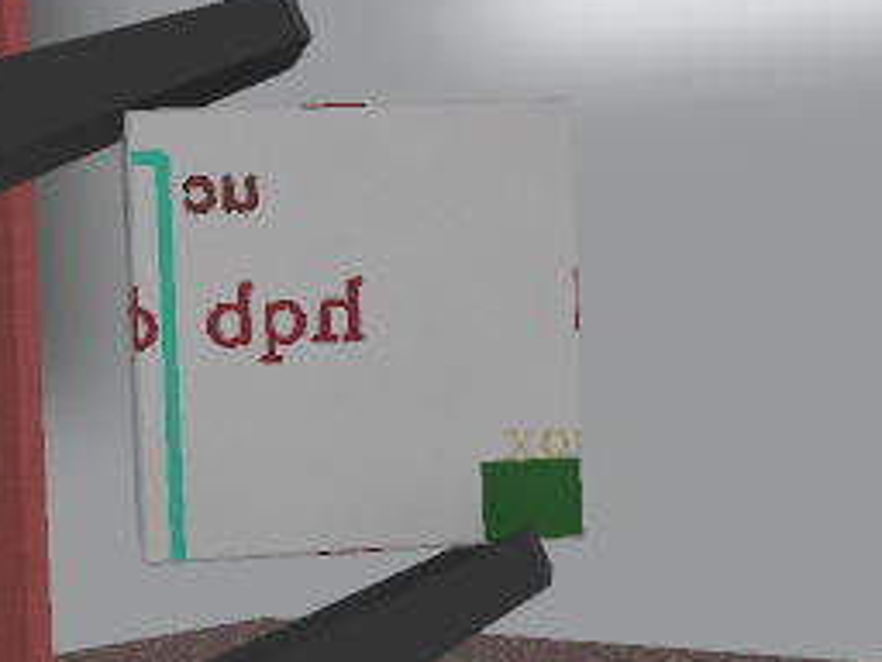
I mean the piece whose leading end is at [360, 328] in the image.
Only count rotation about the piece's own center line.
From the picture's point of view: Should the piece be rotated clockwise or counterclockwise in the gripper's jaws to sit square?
Counterclockwise
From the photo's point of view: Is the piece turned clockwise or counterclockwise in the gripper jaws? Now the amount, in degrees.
Clockwise, 21°
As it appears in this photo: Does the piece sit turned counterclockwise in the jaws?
No
